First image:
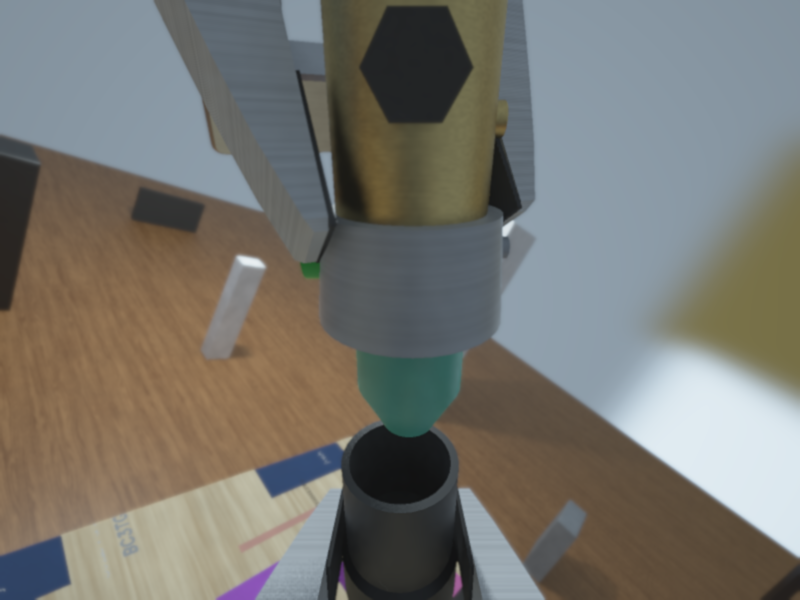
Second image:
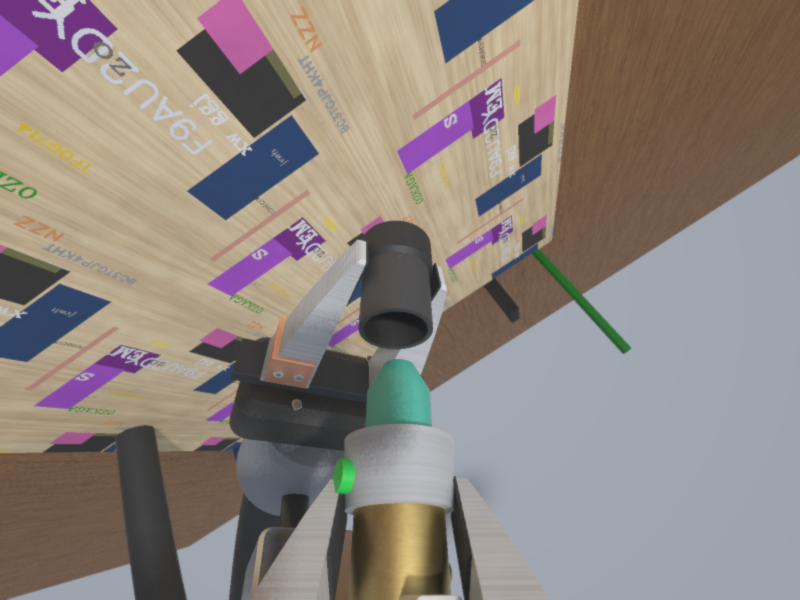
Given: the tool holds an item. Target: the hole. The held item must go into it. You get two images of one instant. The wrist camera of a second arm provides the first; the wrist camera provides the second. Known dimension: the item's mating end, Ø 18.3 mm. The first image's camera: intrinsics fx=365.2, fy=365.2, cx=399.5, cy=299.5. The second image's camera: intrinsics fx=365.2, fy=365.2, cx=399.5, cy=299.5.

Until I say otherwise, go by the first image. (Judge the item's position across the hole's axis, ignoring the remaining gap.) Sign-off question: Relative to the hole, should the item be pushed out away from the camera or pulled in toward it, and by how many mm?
Out away from the camera, 1 mm
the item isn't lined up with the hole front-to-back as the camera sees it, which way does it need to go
back, away from the camera
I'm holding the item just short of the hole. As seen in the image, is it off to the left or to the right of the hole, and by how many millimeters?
To the right, 2 mm
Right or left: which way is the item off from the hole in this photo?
It's off to the right.
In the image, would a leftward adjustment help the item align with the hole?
Yes
